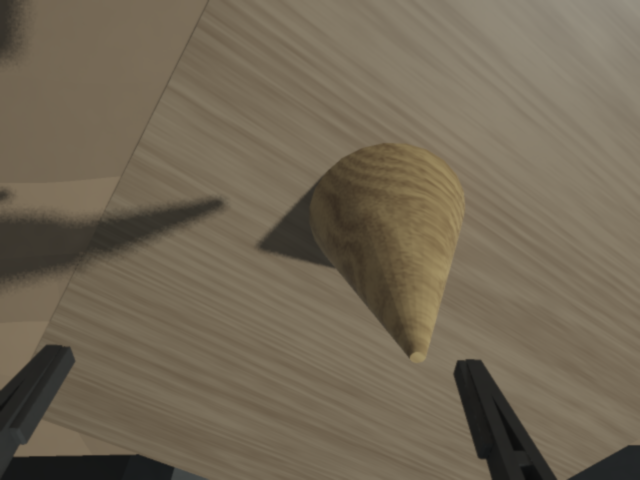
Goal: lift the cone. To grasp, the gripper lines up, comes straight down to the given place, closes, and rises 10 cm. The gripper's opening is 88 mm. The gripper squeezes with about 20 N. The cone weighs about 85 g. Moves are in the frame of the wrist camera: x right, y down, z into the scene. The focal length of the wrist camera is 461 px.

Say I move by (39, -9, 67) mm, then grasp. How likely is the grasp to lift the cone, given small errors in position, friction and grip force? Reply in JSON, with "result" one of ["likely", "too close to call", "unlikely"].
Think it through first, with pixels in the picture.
Open fingertips: (272, 284) and (505, 293)
Their height above the table: 58 mm
Way in: clear.
The fingers overlap it by 32 mm from their tips.
Width at the pads: 28 mm
Once gripped, the pads press on it about 20° from head-on.
Weight: about 85 g
Center of mass: (392, 244), 2 mm horizontally from the middle of where it's gripped
The pads can hold that.
Answer: {"result": "likely"}

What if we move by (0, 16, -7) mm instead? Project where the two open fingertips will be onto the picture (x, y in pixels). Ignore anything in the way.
(55, 434) and (464, 447)

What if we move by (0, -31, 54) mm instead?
(156, 226) and (409, 236)

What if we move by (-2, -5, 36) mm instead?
(130, 306) and (413, 316)
